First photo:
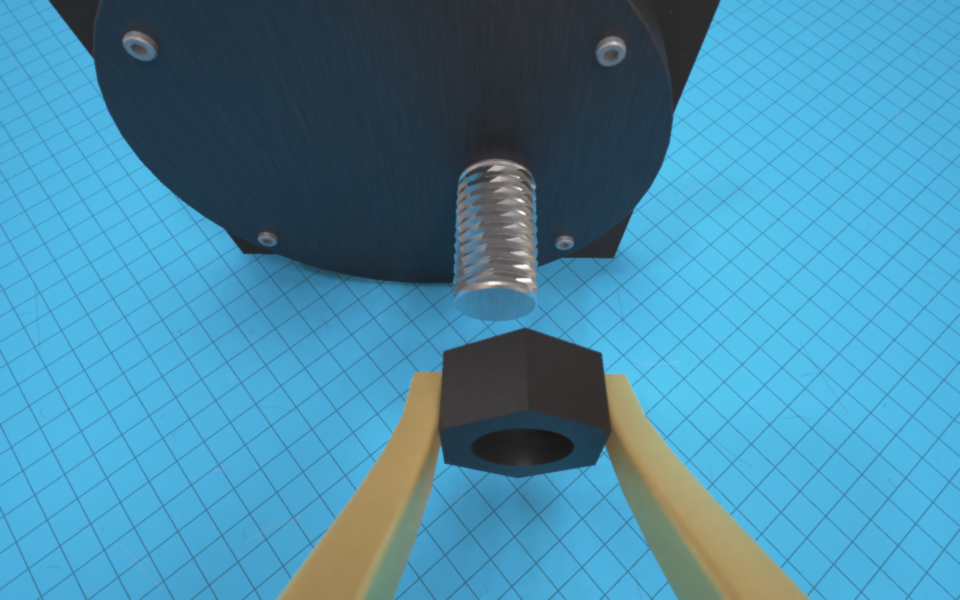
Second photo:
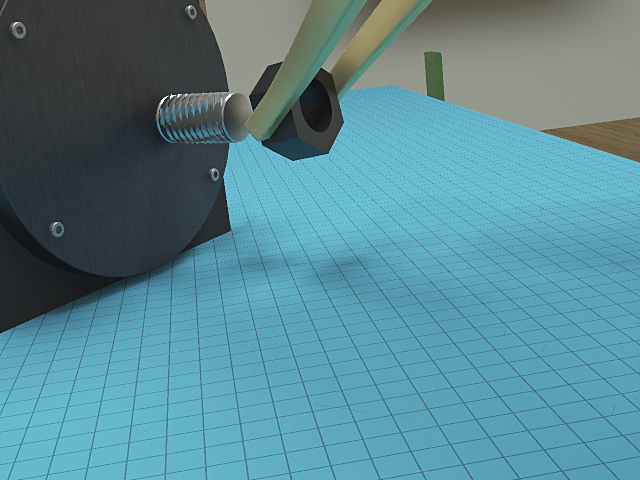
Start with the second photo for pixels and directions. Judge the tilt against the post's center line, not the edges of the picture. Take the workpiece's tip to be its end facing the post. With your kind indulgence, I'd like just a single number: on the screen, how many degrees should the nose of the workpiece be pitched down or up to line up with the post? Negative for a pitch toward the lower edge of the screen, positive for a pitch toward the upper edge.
+9.8°
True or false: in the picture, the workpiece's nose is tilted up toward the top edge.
False
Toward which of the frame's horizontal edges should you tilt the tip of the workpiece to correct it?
Toward the top edge
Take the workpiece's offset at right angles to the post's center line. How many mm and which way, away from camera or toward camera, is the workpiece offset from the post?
5.3 mm away from the camera.
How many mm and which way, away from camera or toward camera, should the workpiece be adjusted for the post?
5.3 mm toward the camera.
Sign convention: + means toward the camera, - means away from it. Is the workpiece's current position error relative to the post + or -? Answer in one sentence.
The error is -.
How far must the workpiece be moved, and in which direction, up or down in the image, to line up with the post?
0.8 mm down
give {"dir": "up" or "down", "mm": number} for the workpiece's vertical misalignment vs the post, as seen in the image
{"dir": "up", "mm": 0.8}
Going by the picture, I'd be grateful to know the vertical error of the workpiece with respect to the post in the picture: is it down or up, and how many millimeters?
Up, 0.8 mm
